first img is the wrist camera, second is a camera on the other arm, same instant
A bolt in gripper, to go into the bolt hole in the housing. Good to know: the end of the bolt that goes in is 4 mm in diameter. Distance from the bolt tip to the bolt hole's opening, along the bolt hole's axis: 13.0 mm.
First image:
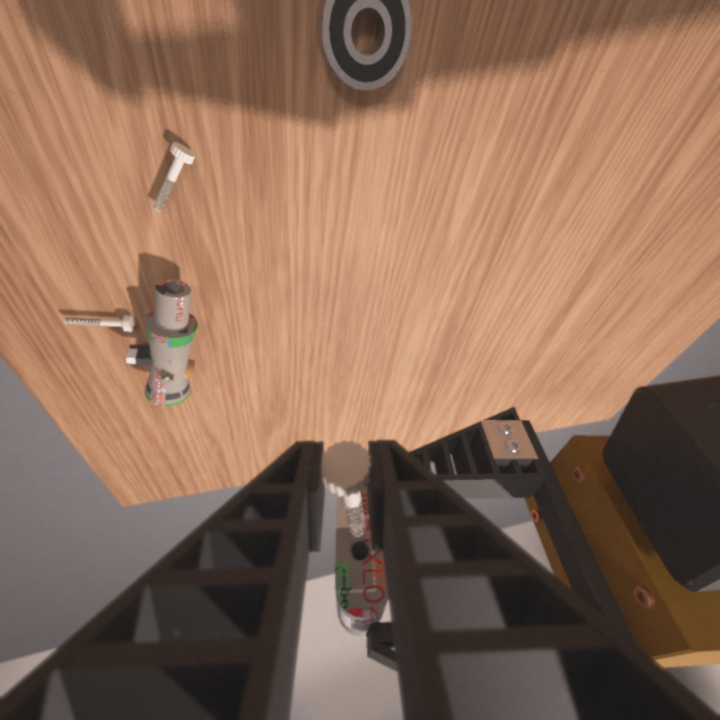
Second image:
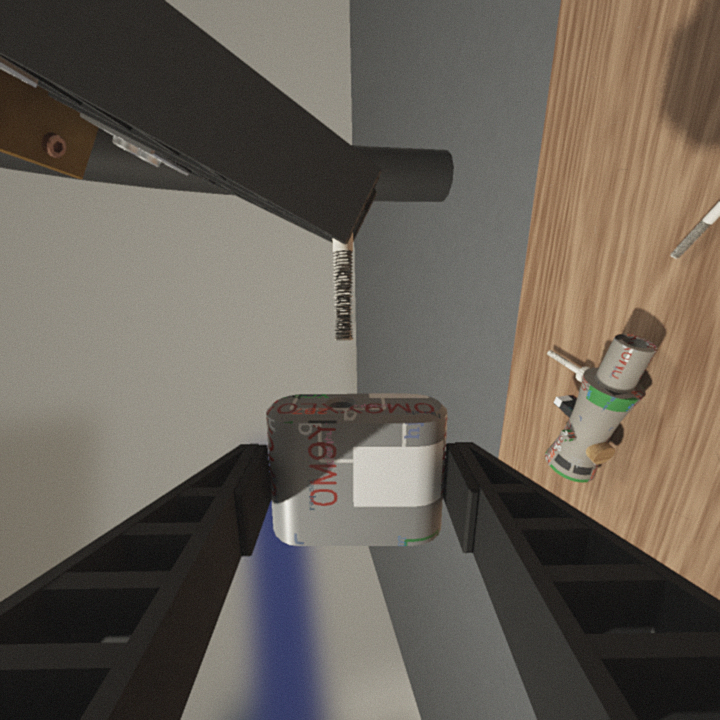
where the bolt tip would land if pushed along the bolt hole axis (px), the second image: [344, 401]
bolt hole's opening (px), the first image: [360, 549]
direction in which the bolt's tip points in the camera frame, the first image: [0.06, 0.72, 0.70]
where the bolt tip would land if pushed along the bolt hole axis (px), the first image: [356, 546]
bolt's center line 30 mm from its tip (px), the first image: [346, 469]
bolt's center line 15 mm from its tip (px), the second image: [343, 262]
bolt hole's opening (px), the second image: [340, 402]

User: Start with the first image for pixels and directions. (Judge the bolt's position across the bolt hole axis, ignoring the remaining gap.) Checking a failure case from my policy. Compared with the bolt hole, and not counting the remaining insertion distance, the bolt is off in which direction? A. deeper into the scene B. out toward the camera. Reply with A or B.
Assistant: A

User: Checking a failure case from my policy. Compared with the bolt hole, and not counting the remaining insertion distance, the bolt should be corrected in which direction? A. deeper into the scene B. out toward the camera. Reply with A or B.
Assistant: B

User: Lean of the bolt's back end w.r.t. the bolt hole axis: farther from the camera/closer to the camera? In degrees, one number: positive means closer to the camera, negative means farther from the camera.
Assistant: +1
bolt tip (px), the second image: [344, 339]
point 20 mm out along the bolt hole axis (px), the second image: [339, 304]
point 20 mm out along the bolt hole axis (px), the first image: [362, 520]

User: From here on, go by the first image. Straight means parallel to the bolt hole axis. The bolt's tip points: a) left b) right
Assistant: b

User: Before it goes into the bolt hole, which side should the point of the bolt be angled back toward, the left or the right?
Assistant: It should be angled back toward the left.
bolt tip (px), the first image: [357, 528]

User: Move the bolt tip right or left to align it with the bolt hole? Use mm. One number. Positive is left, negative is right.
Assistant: -1

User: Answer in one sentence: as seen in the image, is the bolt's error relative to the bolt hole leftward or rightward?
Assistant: Its error is leftward.

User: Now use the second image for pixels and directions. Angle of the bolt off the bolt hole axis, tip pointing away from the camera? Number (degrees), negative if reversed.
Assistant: -5

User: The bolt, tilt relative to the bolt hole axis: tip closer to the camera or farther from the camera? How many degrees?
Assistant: closer, 5°
